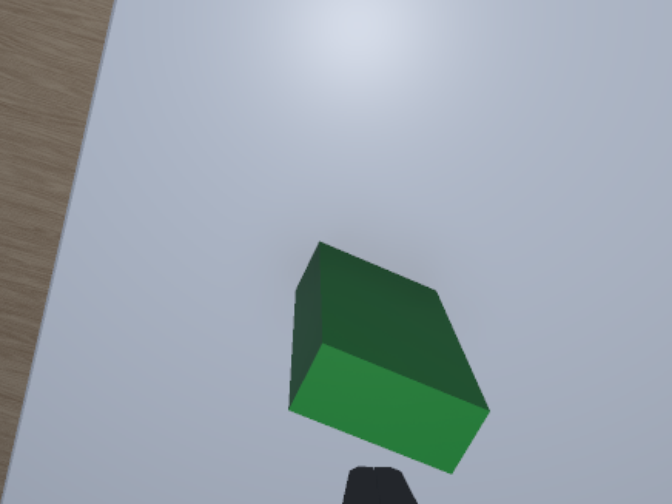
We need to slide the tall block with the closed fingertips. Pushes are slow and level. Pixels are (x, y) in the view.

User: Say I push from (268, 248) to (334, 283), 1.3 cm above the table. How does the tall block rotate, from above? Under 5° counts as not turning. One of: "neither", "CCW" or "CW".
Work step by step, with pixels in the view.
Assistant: In the view, it goes mostly right.
The center of mass is at (375, 339). Projected to the push's height, it's at (368, 302).
The push's line passes through the center of mass.
Pushing right, through the center of mass, slides it with almost no turn.
Answer: neither
